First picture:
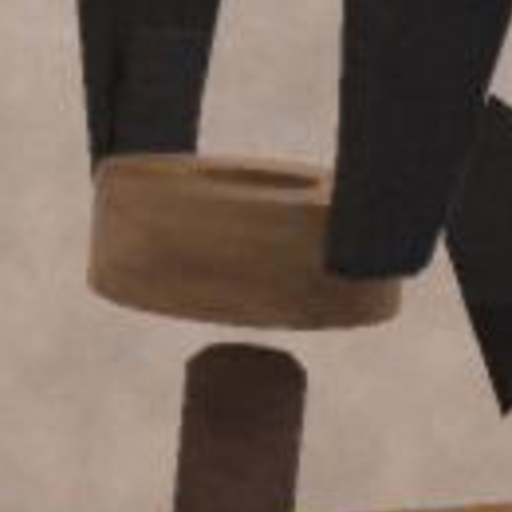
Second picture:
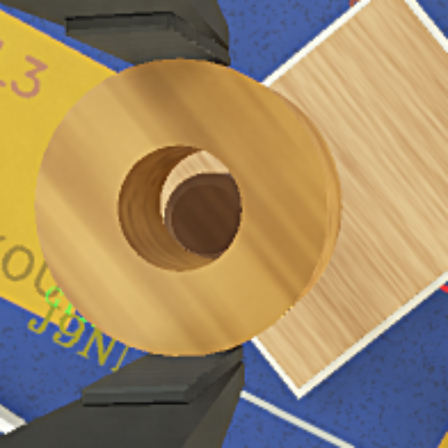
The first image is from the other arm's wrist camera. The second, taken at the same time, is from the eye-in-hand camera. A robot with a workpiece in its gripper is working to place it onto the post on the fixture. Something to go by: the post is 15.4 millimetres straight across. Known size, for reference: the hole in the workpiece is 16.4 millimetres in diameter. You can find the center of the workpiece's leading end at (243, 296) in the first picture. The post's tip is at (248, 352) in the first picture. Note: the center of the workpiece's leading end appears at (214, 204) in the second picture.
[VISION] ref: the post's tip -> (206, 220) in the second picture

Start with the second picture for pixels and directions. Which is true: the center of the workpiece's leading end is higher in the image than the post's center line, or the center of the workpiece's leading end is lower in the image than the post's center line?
Higher
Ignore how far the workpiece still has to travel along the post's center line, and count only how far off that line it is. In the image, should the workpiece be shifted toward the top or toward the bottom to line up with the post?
Toward the bottom
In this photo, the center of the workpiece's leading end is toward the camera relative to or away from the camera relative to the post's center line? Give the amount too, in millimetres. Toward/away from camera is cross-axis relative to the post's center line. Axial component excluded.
Toward, 4.2 mm
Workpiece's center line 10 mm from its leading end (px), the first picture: (251, 216)
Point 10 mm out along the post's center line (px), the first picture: (255, 274)
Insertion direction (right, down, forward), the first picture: [-0.10, 0.98, 0.15]
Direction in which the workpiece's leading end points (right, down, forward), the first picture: [-0.10, 0.98, 0.15]
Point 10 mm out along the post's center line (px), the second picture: (184, 223)
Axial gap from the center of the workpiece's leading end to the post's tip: 8.0 mm
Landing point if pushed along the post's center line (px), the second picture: (229, 202)
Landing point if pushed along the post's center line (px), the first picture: (237, 359)
